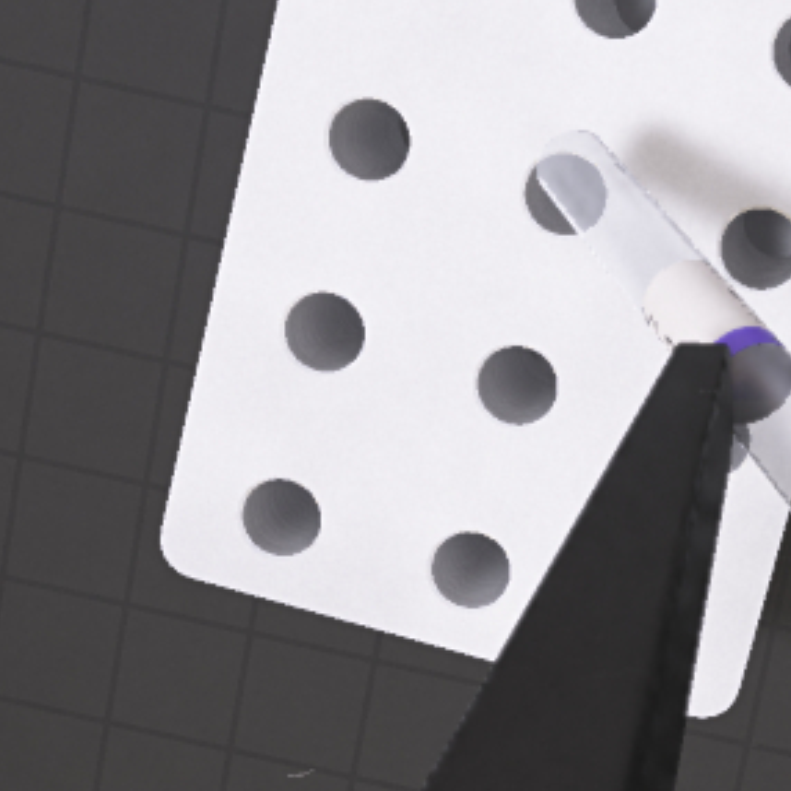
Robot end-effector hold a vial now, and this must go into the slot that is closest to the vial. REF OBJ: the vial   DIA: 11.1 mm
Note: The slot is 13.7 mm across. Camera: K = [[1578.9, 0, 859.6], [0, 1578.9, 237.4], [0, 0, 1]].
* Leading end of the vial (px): (570, 161)
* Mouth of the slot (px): (564, 195)
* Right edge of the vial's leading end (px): (602, 153)
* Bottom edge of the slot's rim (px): (565, 236)
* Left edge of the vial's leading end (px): (538, 169)
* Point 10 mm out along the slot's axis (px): (551, 201)
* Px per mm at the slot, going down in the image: 6.0
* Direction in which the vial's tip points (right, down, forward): [-0.48, -0.46, 0.75]
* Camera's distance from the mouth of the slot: 26.5 cm

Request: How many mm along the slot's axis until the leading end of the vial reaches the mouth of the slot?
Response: Can't tell exactly when looking along the axis: about 16 to 43 mm. A side view would help.
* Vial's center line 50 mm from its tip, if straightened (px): (478, 199)
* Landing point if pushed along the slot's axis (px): (607, 146)
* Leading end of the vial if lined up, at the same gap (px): (523, 215)

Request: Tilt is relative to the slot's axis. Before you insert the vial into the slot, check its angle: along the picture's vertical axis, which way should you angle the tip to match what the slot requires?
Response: Down

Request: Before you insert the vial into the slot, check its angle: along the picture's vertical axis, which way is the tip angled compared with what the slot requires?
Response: Up

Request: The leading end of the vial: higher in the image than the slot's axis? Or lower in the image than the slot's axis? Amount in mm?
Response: Higher, 8.0 mm

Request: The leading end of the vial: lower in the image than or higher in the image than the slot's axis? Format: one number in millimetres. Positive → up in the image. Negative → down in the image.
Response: +8.0

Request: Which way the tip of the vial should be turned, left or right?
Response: It should be turned to the right.

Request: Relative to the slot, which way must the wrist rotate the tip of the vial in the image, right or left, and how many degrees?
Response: Right, 30.5 degrees
